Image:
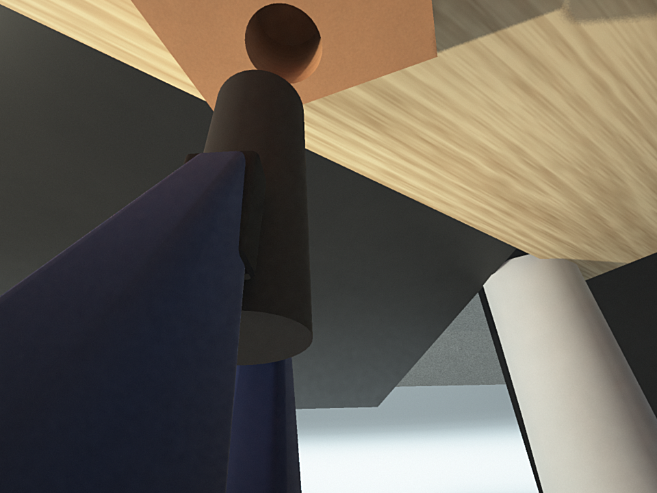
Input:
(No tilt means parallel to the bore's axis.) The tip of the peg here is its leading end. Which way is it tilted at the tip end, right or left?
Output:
left

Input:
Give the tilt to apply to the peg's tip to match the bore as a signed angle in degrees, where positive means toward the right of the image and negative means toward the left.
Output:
+2°

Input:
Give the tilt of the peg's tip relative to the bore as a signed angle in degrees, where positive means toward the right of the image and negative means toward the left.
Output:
-2°

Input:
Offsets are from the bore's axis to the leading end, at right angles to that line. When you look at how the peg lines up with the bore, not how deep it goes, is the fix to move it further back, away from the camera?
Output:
No

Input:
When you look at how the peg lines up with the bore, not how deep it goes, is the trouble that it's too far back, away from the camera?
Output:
Yes

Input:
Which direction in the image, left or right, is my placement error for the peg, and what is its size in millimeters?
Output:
Left, 3.5 mm

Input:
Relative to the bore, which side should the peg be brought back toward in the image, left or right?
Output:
Right

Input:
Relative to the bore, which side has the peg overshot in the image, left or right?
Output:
Left

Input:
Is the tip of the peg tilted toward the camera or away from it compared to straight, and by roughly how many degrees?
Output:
Away from the camera, 3°

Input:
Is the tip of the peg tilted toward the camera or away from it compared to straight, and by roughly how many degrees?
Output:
Away from the camera, 3°

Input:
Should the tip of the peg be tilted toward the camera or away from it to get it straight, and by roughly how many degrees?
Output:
Toward the camera, 3°
